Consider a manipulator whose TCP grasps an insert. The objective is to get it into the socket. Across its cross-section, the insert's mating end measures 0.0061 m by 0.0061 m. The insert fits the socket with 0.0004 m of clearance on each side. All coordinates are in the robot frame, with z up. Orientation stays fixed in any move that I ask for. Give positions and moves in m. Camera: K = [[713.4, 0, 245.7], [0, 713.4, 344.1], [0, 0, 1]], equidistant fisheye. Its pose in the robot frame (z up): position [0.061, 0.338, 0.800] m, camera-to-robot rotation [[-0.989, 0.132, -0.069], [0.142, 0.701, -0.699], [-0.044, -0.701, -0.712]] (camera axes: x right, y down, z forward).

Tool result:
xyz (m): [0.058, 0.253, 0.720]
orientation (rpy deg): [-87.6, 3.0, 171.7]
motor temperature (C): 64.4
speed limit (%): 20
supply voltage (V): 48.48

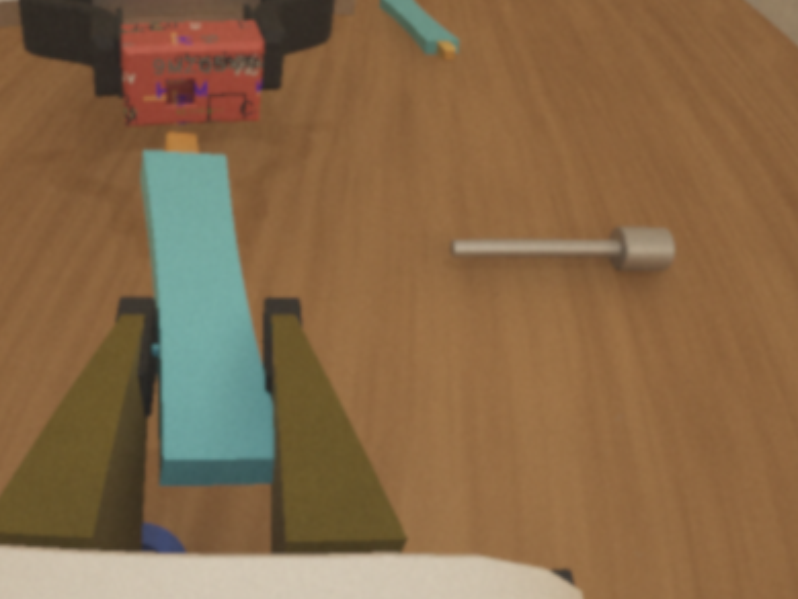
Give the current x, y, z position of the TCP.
[0.058, 0.253, 0.720]
